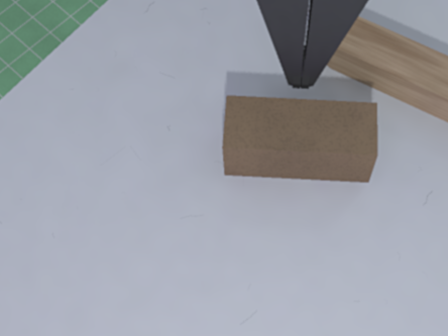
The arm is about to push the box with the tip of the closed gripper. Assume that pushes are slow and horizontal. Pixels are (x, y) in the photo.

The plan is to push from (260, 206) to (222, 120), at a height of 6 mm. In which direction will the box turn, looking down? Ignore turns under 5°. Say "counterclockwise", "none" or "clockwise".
clockwise

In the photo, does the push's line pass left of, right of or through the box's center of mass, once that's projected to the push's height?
Left of it

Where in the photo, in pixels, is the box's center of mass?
(299, 139)

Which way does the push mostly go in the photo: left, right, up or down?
up
